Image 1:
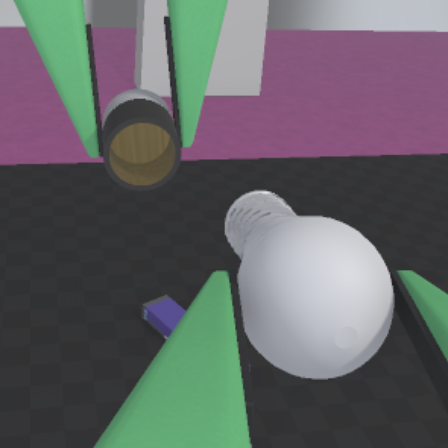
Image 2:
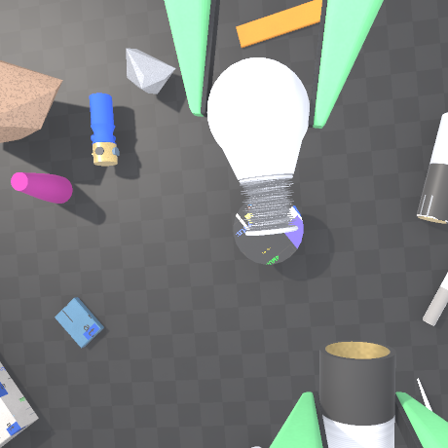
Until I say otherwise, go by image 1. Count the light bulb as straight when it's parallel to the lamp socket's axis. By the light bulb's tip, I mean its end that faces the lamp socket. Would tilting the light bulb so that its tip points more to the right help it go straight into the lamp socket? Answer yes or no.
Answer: yes
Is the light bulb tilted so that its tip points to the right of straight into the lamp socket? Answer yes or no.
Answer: no
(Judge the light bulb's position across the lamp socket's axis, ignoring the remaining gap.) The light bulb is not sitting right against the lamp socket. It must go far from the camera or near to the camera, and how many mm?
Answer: Near to the camera, by 10.1 mm.
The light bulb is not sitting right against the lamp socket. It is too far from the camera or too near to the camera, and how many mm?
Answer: Too far from the camera, by 10.1 mm.
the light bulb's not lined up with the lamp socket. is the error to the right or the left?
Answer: to the right
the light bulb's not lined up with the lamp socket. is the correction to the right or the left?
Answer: to the left
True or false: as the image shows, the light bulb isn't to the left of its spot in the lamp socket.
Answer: True
